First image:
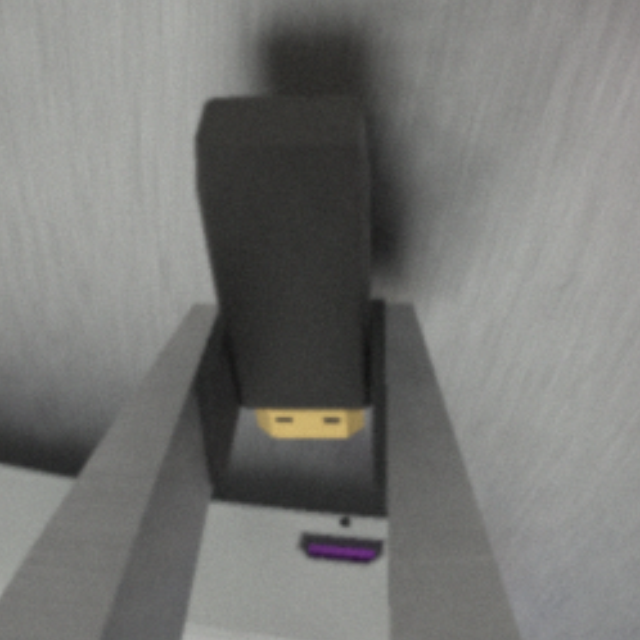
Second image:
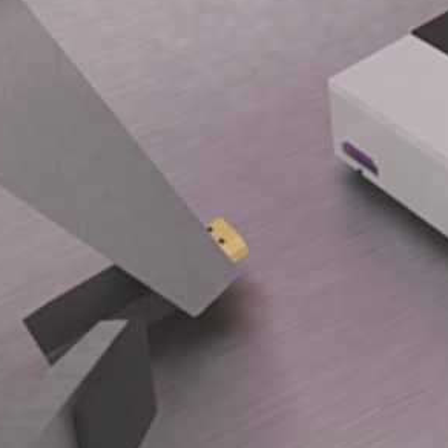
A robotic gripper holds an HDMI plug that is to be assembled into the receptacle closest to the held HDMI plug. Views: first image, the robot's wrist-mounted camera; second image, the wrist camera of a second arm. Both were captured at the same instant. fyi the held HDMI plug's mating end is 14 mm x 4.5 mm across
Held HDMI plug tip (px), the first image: (311, 424)
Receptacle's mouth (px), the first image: (340, 549)
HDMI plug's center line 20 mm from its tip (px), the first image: (299, 327)
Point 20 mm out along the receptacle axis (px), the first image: (323, 496)
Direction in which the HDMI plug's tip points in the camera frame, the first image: [0.01, 0.82, 0.58]
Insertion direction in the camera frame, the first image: [0.09, 0.78, 0.61]
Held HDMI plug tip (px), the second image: (233, 232)
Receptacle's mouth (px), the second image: (359, 157)
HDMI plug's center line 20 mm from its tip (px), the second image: (160, 276)
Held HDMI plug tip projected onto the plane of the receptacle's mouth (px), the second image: (356, 155)
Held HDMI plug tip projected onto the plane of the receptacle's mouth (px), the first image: (348, 549)
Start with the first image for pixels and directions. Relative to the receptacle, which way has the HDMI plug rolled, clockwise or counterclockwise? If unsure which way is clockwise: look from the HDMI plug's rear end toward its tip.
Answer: Counterclockwise
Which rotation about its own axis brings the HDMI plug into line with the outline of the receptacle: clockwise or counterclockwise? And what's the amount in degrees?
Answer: 8° clockwise
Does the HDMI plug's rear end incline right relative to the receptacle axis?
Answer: Yes
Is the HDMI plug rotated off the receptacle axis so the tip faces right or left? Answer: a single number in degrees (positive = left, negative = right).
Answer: 5
